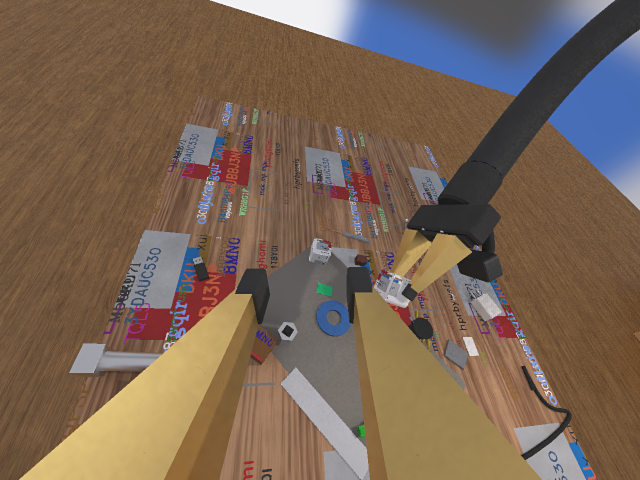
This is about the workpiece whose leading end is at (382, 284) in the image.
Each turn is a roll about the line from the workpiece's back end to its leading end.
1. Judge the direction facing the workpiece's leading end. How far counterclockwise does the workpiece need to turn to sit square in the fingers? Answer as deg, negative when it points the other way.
1
